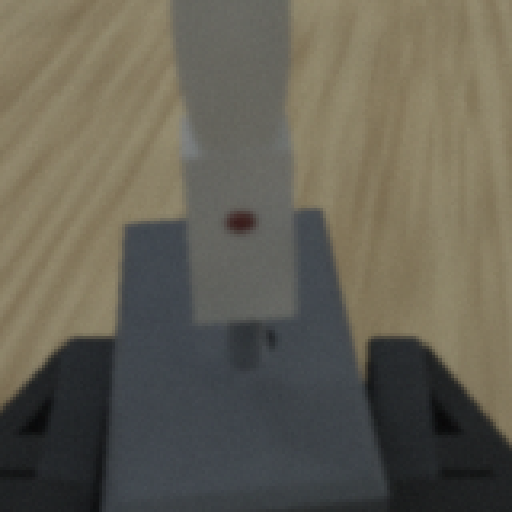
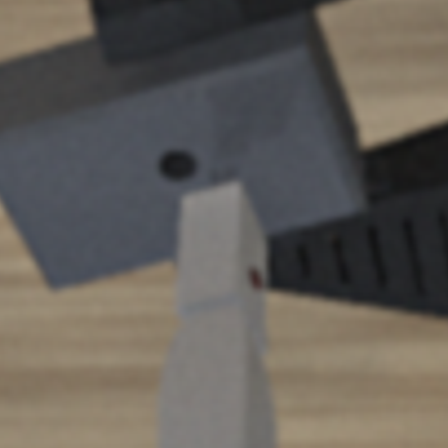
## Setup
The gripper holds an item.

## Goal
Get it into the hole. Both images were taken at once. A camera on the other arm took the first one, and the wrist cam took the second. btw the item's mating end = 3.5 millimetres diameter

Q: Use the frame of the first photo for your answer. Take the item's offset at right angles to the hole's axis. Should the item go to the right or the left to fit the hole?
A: It should go to the right.
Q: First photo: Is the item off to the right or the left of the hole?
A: It's off to the left.
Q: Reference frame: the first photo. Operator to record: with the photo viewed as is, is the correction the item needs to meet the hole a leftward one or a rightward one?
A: Rightward
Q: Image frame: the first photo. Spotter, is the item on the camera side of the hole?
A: Yes
